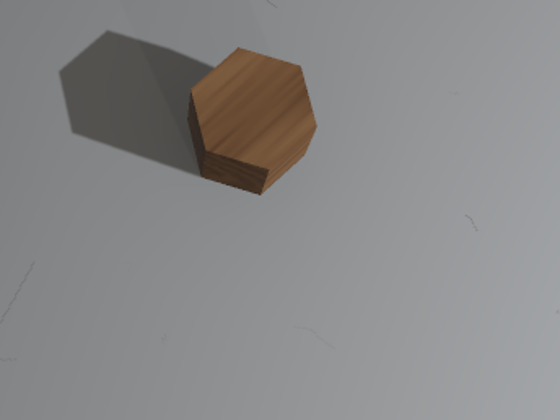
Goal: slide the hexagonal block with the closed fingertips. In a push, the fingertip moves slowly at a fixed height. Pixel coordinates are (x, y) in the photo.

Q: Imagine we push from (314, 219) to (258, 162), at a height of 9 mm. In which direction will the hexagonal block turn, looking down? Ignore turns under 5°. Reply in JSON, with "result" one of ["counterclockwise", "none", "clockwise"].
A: {"result": "clockwise"}
